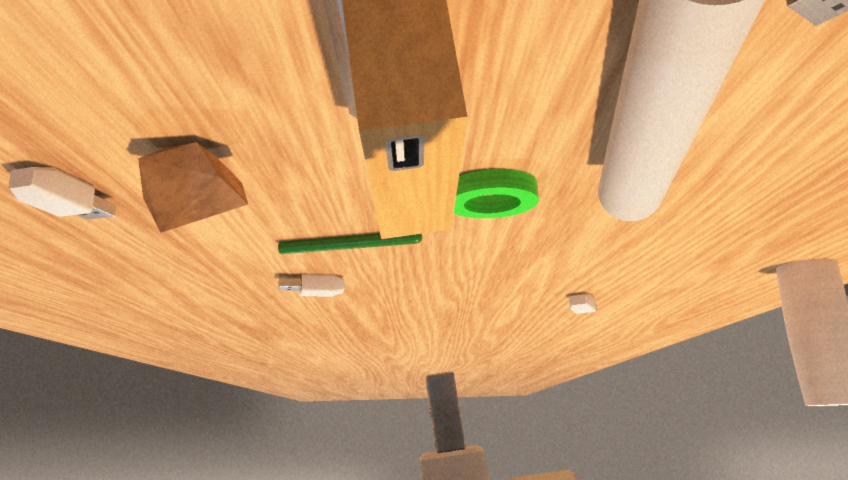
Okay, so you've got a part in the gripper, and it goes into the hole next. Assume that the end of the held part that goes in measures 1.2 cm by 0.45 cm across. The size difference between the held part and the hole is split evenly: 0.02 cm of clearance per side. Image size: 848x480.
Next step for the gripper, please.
It's lined up and straight, so push it straight in.
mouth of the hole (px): x=405, y=154
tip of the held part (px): x=438, y=375
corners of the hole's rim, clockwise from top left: x=390, y=141, x=418, y=137, x=419, y=165, x=393, y=169
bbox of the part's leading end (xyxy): [425, 370, 453, 380]
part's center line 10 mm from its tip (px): x=448, y=437
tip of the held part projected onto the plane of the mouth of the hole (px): x=405, y=154
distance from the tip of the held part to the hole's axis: 0 mm
